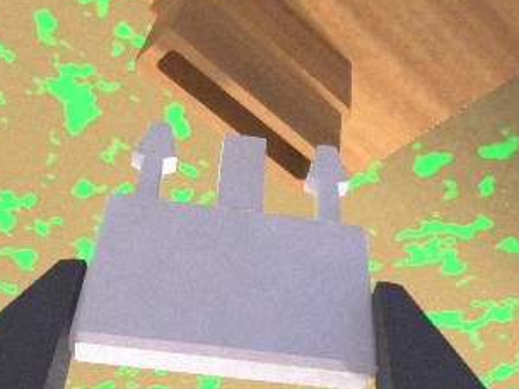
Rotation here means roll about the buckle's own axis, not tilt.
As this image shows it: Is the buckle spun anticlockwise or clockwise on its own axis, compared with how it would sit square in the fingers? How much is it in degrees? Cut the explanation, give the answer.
clockwise, 5 degrees
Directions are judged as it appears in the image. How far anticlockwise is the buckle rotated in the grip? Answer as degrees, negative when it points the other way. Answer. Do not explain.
-5
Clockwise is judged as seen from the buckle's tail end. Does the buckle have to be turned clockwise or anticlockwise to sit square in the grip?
anticlockwise
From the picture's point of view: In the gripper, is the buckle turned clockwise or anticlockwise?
clockwise
